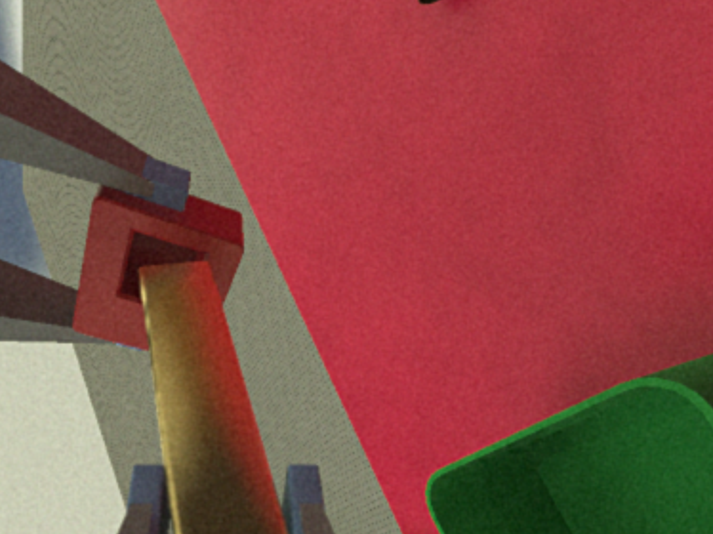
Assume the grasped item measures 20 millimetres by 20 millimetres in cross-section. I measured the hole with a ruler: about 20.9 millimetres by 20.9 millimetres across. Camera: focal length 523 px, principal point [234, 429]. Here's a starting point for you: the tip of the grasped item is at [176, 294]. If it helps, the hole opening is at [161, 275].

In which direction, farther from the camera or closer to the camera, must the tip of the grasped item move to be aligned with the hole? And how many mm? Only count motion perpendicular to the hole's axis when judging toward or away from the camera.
closer, 0.6 mm
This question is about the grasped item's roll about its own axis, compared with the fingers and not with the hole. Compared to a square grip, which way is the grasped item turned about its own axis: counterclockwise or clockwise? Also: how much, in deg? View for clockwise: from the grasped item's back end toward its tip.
0 deg
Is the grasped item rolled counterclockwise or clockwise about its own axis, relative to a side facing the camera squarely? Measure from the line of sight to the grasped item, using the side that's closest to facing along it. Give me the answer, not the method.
clockwise
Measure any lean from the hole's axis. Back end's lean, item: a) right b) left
a
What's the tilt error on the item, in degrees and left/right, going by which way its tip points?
11° left
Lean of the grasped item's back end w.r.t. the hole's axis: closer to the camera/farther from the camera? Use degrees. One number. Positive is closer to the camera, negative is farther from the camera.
-1
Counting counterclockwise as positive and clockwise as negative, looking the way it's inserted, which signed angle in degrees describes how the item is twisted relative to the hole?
19°
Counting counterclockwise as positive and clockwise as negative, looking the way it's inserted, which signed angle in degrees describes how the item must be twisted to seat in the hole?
-19°
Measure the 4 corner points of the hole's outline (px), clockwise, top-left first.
[133, 232], [205, 255], [185, 313], [119, 294]
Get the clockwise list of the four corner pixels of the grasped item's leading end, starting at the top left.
[137, 266], [210, 260], [211, 318], [146, 325]
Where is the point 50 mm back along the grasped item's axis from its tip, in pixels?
[202, 422]
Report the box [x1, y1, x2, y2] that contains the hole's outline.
[119, 232, 205, 313]
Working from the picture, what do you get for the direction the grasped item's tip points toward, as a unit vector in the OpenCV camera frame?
[-0.19, -0.75, 0.64]
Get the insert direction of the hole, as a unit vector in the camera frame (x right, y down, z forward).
[-0.01, -0.72, 0.69]
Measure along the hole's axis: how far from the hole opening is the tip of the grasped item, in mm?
7.5 mm
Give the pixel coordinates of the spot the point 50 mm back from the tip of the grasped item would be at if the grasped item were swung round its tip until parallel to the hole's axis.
[163, 416]
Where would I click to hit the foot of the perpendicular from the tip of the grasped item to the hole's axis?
[159, 289]
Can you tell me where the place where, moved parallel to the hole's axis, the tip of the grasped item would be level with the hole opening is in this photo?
[178, 280]
